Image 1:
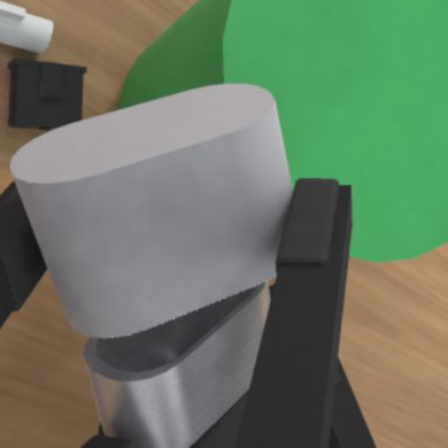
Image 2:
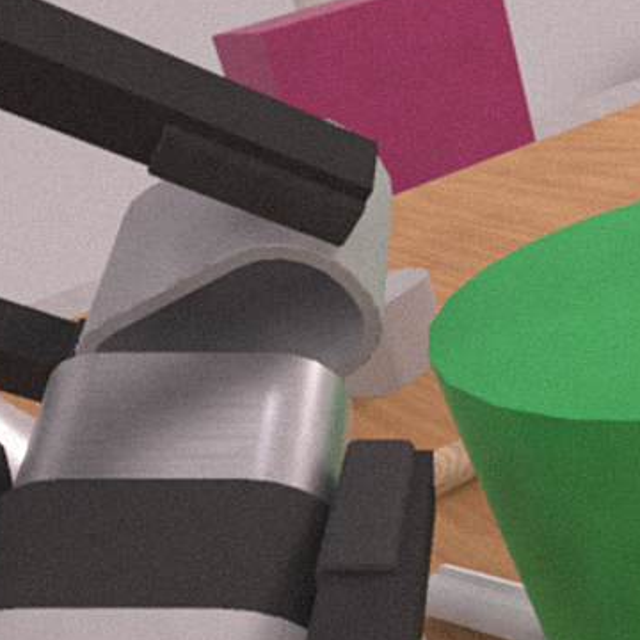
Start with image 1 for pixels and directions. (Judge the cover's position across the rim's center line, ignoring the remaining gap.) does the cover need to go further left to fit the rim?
yes
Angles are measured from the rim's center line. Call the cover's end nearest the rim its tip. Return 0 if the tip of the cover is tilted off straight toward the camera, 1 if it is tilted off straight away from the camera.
0
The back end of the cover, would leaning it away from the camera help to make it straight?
No
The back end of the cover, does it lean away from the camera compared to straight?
Yes
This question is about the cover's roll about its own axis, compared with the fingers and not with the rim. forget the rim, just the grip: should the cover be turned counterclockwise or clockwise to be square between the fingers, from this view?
clockwise
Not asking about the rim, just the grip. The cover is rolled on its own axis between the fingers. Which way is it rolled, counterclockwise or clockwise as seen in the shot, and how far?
Counterclockwise, 30.0°
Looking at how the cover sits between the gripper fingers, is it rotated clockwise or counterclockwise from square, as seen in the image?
Counterclockwise
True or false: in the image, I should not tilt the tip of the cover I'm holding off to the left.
False
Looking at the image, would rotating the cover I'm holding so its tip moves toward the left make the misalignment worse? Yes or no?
No
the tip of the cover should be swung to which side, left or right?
left
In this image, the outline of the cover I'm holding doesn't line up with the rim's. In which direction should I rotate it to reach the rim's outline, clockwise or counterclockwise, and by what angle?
Counterclockwise, 30.3°.
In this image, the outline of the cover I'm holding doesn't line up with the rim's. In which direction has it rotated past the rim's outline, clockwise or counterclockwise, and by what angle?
Clockwise, 30.3°.
